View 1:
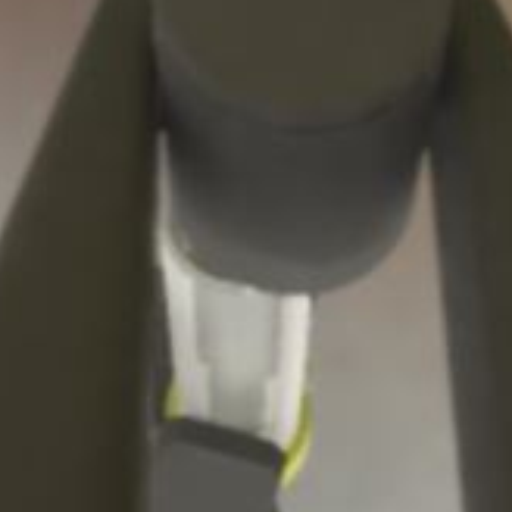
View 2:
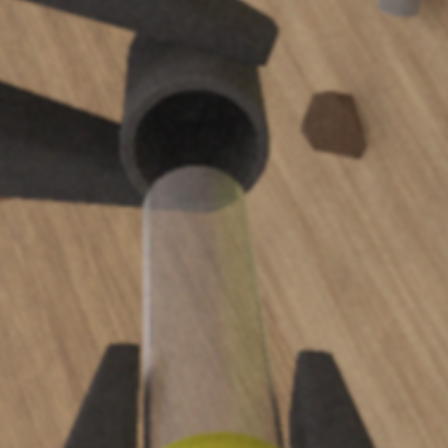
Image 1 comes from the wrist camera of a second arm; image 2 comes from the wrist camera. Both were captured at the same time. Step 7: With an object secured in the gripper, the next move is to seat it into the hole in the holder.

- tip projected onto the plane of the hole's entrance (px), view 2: (194, 177)
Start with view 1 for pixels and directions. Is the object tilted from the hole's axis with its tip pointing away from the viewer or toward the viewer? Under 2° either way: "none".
none
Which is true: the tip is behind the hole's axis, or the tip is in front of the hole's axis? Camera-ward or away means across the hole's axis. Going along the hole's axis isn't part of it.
behind
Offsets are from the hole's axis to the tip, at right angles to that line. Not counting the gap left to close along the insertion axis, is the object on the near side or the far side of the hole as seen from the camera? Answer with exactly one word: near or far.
far
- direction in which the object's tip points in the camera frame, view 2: [-0.02, -0.45, 0.90]
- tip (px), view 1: (238, 213)
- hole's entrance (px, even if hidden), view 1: (291, 176)
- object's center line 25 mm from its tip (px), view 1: (238, 316)
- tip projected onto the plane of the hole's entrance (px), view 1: (237, 165)
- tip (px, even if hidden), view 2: (195, 209)
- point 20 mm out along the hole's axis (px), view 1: (287, 273)
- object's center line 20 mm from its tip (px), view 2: (202, 294)
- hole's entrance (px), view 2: (195, 147)
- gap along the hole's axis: 9.2 mm
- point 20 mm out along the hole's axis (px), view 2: (198, 219)
